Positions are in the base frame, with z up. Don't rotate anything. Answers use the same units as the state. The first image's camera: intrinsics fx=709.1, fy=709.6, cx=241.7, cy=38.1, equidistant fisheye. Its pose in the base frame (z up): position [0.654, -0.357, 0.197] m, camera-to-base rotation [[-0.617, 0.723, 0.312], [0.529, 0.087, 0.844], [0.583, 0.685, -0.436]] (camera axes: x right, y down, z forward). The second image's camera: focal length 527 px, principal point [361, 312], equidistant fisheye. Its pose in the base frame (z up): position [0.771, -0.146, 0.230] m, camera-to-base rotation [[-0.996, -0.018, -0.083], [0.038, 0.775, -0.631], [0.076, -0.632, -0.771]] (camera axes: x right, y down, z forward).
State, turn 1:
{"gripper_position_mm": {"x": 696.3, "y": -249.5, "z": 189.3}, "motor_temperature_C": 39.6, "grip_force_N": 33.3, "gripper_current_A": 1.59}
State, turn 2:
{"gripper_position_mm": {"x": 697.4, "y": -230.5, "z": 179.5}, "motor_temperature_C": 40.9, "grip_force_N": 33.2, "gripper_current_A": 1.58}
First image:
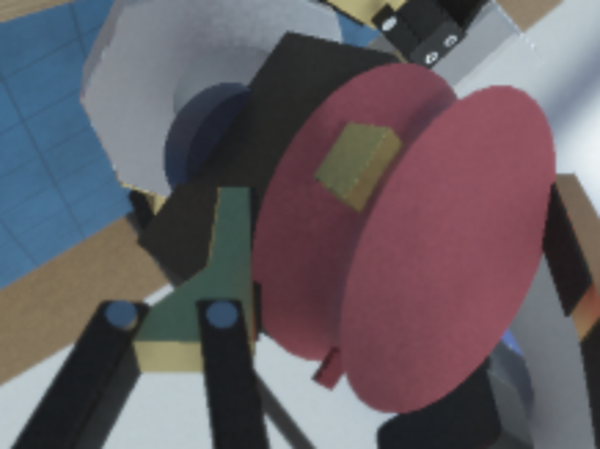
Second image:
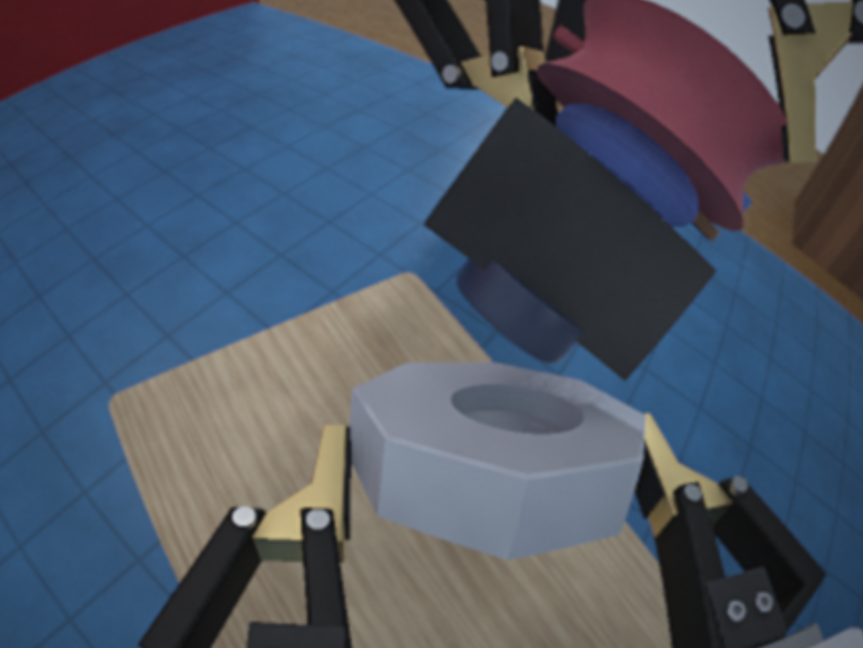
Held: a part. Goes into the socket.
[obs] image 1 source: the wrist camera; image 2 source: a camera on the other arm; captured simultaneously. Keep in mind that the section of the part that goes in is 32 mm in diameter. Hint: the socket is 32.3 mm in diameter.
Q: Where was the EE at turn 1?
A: {"x": 696.3, "y": -249.5, "z": 189.3}
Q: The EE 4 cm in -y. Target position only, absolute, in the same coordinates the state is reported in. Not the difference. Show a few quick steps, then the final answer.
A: Now at {"x": 697.4, "y": -230.5, "z": 179.5}
Move by {"x": 0.0, "y": -40.0, "z": 0.0}
x: 697.4 + 0.0 = 697.4
y: -230.5 - 40.0 = -270.5
z: 179.5 + 0.0 = 179.5
So: {"x": 697.4, "y": -270.5, "z": 179.5}
